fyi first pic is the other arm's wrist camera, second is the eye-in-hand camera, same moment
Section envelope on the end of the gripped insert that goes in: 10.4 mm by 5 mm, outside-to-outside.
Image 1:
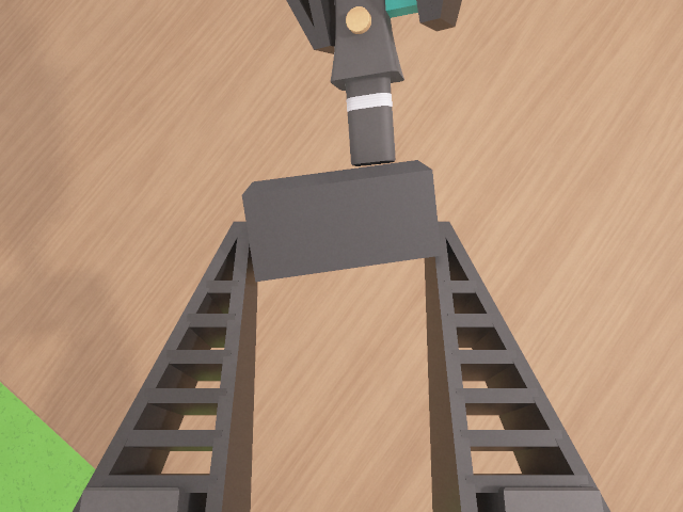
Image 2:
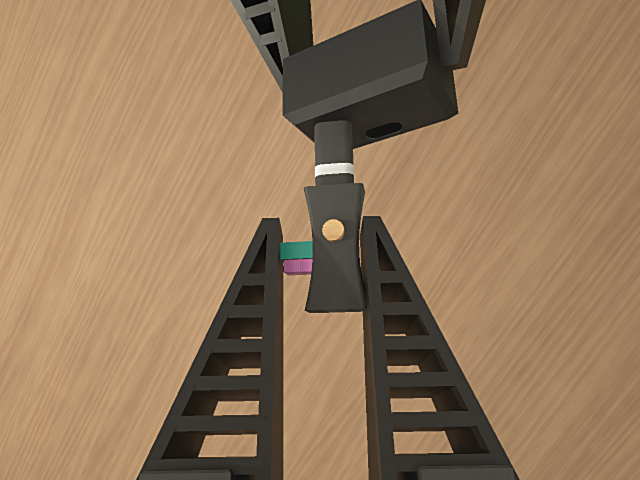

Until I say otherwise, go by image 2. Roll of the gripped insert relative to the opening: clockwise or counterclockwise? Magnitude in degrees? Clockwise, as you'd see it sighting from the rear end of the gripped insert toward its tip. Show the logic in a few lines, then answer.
Across its tip, its midline runs from (315, 126) to (351, 123)
Matched to the opening, that would run from (317, 129) to (349, 120)
So it's rolled about 21° clockwise
Answer: clockwise, 21°
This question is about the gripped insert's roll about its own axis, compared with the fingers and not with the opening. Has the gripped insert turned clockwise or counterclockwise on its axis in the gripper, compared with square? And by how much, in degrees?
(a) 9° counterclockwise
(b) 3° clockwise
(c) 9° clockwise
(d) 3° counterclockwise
a
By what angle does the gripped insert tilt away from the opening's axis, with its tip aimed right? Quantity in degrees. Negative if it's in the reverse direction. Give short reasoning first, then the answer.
Tip at (333, 125)
50 mm back along its center line: (337, 308)
If it were straight, that would be at (338, 304)
The difference has a component of 2.5 px left
At about 4.08 px/mm, that's 2.5 / 4.08 = 0.6 mm
Its rear end leans asin(0.6 / 50) = 1° that way, so its tip points right
Answer: +1
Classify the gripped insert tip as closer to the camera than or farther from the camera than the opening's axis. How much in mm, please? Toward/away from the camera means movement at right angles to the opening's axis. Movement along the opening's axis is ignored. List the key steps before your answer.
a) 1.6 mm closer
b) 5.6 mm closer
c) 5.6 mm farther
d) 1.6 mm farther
Image 2: tip at (333, 125), opening at (383, 131)
Image 1: tip at (373, 163), opening at (327, 171)
Let g be the gap along the axis, d the offset away from image 2's camera, and s the offset to the right in image 2
s ≈ -13.9 mm
In image 2 it looks -3.0 mm out along the axis: 0.84 g + 0.54 d + 0.03 s = -3.0
In image 1 it looks 0.5 mm out along the axis: 1.0 g = 0.5
Solving: g = 0.5 mm, d = -5.6 mm
Answer: b
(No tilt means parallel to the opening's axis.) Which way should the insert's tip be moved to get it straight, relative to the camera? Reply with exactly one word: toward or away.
away
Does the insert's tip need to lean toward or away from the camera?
It needs to lean away from the camera.
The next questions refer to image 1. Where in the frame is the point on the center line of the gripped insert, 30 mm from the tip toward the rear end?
(364, 31)
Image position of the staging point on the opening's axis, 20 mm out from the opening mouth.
(316, 89)
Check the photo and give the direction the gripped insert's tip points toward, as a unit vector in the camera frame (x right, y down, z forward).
[0.07, 1.00, 0.04]
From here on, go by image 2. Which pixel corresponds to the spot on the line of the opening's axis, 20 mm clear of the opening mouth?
(388, 195)
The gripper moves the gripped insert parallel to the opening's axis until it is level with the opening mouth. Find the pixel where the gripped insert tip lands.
(333, 123)
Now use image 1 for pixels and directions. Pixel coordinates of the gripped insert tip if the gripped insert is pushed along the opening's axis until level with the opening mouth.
(373, 165)
